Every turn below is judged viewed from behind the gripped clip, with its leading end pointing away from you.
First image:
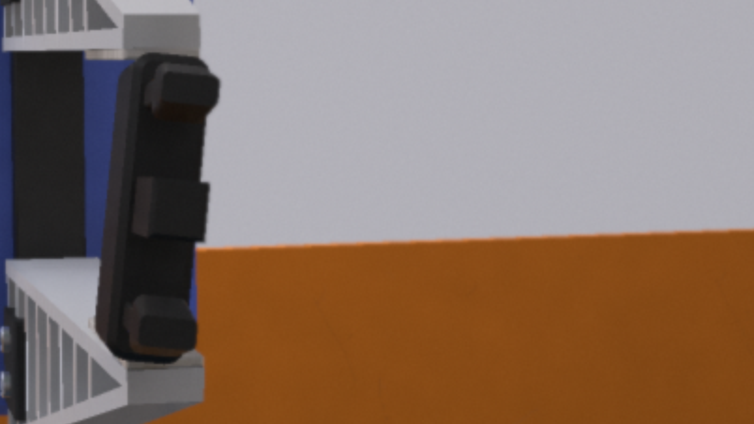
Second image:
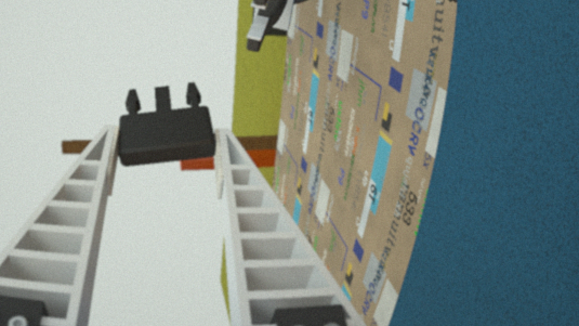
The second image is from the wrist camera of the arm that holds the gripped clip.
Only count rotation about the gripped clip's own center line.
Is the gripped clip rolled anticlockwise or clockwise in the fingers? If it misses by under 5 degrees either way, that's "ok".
anticlockwise
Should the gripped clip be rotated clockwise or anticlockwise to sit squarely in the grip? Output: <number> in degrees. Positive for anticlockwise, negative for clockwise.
-7
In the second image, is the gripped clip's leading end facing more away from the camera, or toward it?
away
